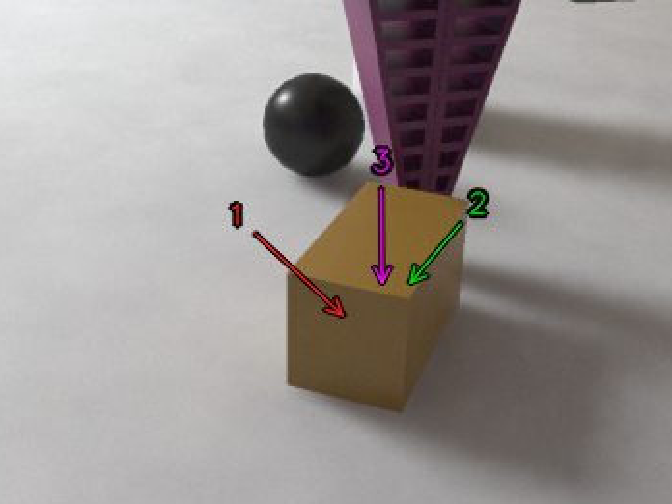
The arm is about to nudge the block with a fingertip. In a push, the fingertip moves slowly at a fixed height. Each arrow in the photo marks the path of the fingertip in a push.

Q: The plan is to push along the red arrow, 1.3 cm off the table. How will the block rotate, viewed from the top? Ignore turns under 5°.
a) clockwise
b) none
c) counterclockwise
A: c
